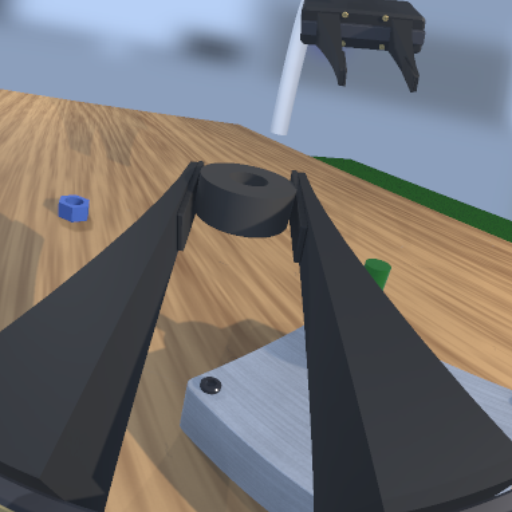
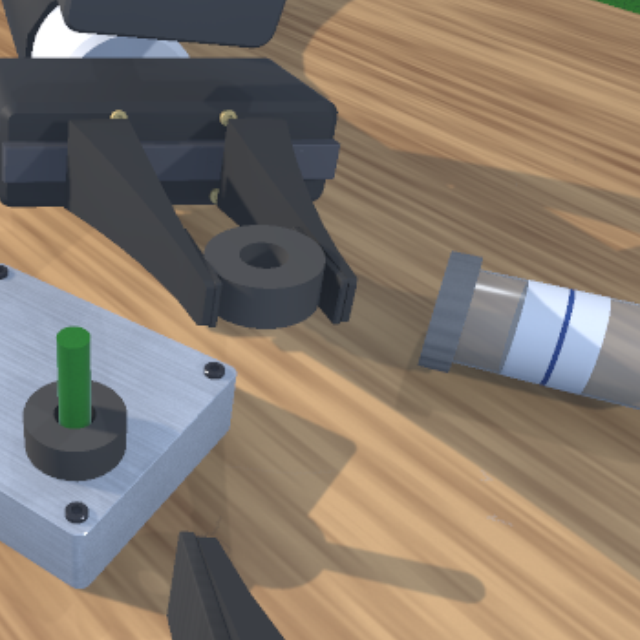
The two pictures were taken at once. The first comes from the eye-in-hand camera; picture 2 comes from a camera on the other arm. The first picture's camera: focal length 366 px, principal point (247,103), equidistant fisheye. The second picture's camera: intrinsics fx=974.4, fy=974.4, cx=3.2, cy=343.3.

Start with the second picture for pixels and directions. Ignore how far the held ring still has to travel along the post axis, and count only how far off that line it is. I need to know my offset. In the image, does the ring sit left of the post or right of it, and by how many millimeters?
Right of it, 42.9 mm

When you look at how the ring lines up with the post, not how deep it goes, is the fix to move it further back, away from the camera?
No

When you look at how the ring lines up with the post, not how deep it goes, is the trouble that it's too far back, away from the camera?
Yes

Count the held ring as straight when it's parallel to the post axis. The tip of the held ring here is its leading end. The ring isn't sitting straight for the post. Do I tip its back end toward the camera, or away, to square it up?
Toward

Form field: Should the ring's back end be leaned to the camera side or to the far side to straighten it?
The back end should be leaned 3° to the camera side.

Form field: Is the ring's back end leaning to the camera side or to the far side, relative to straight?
The back end leans 3° to the far side.
